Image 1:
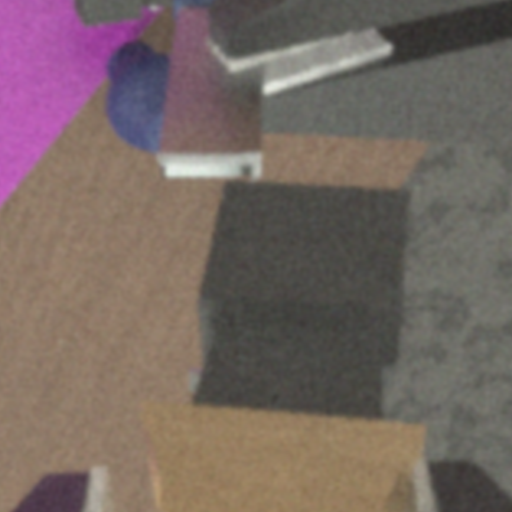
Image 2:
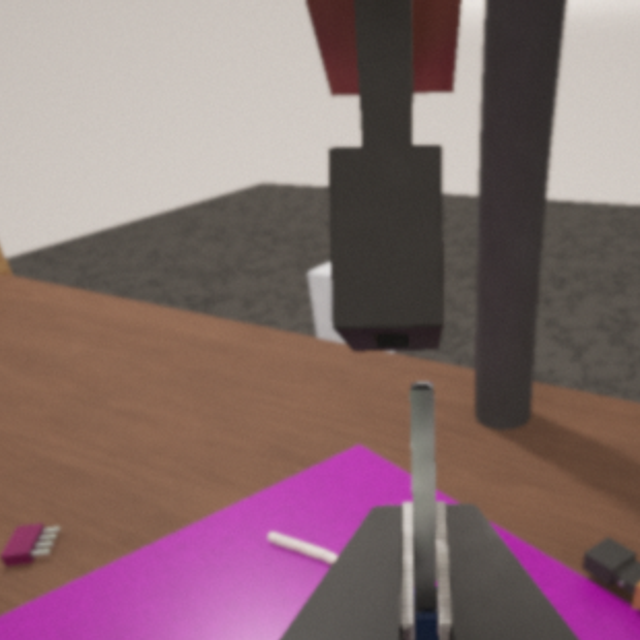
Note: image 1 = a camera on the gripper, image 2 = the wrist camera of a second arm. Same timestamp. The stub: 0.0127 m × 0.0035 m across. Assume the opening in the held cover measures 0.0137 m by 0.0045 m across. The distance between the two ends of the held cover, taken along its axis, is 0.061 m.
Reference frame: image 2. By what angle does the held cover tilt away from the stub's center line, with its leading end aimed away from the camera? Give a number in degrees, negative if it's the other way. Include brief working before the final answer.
Leading end at (391, 341)
30 mm back along its center line: (388, 102)
If it were straight, that would be at (385, 91)
The difference has a component of 9.2 px further from the camera
At about 3.23 px/mm, that's 9.2 / 3.23 = 2.8 mm
Its back end leans asin(2.8 / 30) = 5° that way, so its leading end points nearer to the camera
Answer: -5
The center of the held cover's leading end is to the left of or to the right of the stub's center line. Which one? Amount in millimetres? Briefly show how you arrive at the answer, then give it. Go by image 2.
Leading end at (391, 341), stub at (421, 383)
Gap along the axis ≈ 5.9 mm
Pushed straight on, it lands at (393, 386)
Its miss has a component of 28.7 px to the left
Scale that way ≈ 6.95 px/mm
Offset = 28.7 / 6.95 = 4.1 mm
Answer: left, 4.1 mm
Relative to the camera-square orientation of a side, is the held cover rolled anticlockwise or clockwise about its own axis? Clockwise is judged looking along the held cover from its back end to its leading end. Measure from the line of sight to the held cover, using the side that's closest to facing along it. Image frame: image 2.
clockwise
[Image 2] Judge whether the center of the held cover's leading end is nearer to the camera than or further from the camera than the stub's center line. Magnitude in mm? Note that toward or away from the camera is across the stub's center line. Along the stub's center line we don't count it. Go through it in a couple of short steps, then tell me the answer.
Image 2: leading end at (391, 341), stub at (421, 383)
Image 1: leading end at (314, 225), stub at (209, 170)
Let g be the gap along the axis, d the offset away from image 2's camera, and s the offset to the right in image 2
s ≈ -4.1 mm
In image 2 it looks 5.6 mm out along the axis: 1.0 g + 0.02 d = 5.6
In image 1 it looks 13.6 mm across the axis (right is positive): -0.99 d - 0.15 s = 13.6
Solving: g = 5.9 mm, d = -13.1 mm
Answer: nearer, 13.1 mm
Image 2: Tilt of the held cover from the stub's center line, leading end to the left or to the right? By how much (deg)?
left, 1 degree
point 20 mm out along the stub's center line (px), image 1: (199, 282)
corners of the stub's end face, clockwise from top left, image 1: (158, 159), (259, 159), (259, 180), (161, 181)
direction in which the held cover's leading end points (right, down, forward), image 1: [0.15, -0.79, 0.59]
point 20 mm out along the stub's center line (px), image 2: (419, 245)
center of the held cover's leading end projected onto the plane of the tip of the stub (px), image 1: (314, 194)
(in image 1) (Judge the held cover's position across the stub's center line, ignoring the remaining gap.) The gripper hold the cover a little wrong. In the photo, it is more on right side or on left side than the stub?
Right side
